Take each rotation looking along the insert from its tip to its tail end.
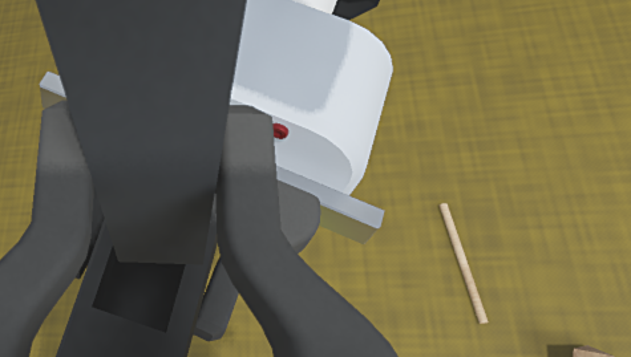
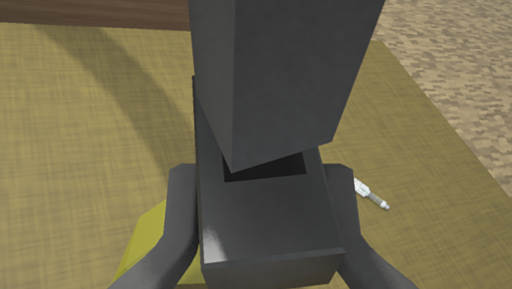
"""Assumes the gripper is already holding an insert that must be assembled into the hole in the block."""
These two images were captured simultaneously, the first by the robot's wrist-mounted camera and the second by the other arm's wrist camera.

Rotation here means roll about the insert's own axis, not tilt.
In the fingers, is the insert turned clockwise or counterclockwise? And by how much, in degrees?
counterclockwise, 1°

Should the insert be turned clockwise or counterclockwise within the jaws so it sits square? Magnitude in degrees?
clockwise, 1°
